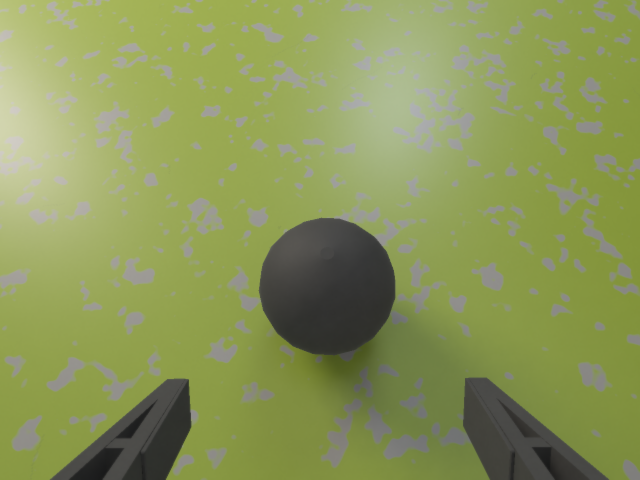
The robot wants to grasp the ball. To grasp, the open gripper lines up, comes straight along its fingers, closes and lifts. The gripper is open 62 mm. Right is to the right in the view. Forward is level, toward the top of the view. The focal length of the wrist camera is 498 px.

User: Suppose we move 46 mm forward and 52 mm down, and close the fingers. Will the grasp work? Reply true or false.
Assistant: true
